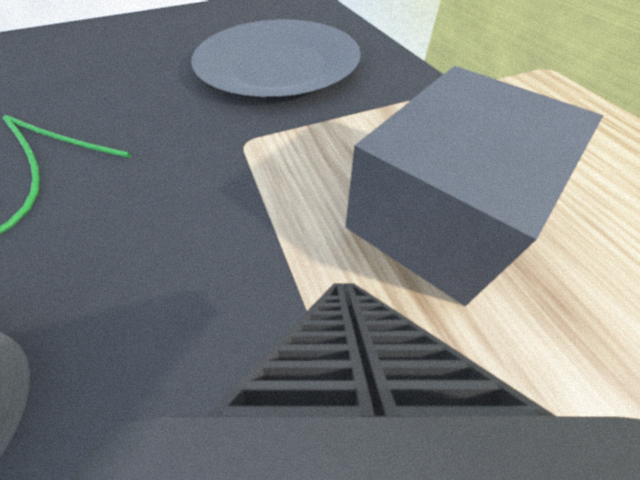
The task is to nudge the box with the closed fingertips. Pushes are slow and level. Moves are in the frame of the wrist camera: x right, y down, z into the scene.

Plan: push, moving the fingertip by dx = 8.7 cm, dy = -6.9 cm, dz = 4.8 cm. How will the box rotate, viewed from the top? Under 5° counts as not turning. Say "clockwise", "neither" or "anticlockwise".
anticlockwise
